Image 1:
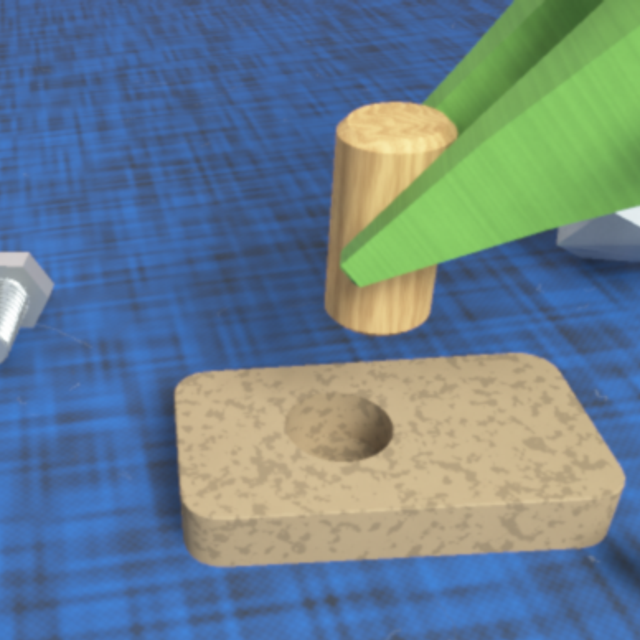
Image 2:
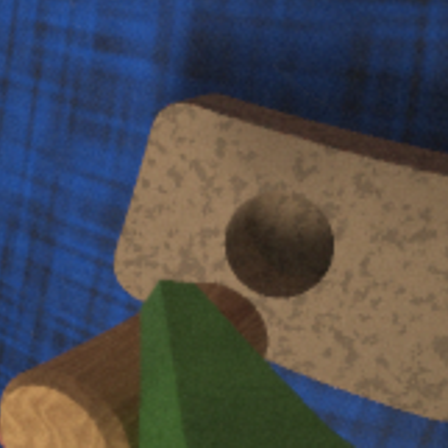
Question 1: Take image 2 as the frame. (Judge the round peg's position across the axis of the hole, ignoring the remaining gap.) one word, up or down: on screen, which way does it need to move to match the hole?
up

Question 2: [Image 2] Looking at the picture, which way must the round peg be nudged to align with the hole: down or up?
Up

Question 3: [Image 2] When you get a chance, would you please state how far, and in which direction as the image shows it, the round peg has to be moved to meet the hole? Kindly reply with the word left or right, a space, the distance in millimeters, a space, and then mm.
left 3.8 mm
